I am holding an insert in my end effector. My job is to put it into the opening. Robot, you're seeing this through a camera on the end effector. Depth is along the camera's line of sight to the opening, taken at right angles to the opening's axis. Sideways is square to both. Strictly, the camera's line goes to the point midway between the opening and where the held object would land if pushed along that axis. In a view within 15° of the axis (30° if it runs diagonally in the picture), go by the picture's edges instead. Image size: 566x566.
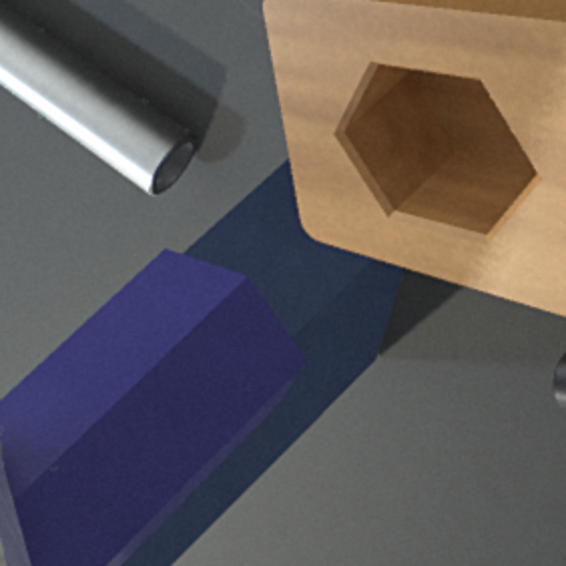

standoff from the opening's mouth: 23.3 mm
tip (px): (222, 327)

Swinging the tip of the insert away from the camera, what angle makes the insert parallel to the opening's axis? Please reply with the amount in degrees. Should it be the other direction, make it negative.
0
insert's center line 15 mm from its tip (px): (88, 457)
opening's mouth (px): (429, 154)
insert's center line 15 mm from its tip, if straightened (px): (86, 455)
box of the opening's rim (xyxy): [343, 69, 526, 235]
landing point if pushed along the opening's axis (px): (410, 151)

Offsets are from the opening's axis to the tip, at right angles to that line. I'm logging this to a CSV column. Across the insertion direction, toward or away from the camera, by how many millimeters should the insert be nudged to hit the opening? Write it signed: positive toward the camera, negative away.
1.2
